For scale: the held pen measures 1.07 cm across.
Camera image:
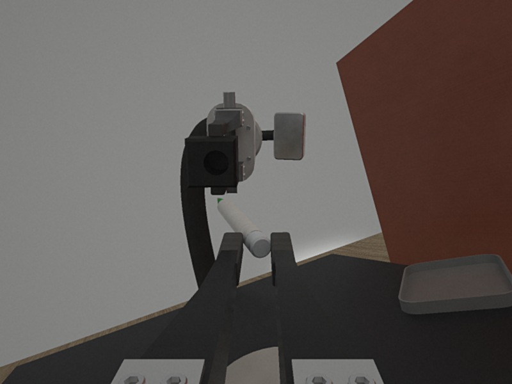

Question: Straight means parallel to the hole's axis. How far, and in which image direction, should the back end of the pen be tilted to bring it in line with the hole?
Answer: 18° to the left

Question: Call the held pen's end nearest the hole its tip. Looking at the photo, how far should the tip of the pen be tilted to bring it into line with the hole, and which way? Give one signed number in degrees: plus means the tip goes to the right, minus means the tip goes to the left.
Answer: 18°

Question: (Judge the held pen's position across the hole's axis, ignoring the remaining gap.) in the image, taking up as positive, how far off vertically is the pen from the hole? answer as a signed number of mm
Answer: -25.5 mm

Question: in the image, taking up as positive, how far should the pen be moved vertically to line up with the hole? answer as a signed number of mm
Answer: +25.5 mm
